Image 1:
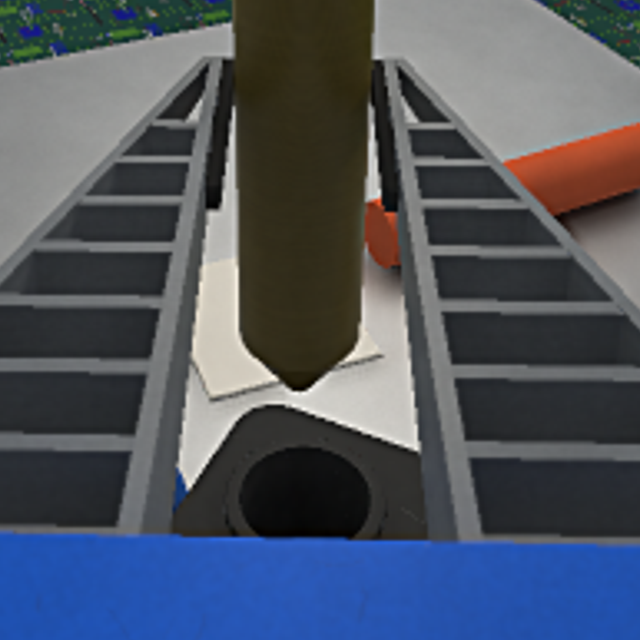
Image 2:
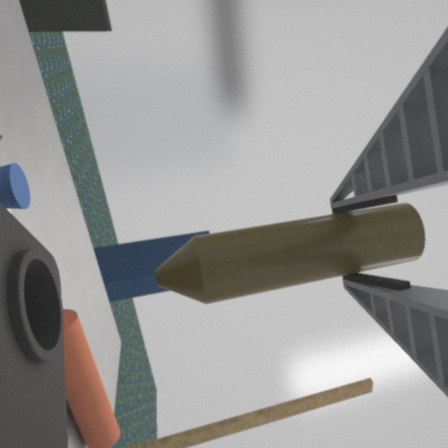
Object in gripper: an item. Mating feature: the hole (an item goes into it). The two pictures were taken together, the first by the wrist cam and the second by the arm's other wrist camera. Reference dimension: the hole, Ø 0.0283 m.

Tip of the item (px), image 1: (299, 382)
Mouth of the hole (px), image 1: (305, 497)
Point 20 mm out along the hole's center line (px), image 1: (306, 429)
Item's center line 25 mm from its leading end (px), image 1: (300, 284)
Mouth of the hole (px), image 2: (44, 304)
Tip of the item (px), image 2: (156, 278)
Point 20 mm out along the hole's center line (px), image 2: (115, 291)
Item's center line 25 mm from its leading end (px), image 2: (232, 264)
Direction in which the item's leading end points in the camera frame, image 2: [-0.94, 0.17, -0.29]
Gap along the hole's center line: 33 mm
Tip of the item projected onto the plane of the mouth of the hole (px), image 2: (43, 298)
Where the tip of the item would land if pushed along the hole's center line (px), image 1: (296, 496)

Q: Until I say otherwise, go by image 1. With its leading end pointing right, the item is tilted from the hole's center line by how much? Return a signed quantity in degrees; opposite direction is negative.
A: 0

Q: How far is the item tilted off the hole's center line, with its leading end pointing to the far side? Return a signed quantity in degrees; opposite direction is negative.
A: 0
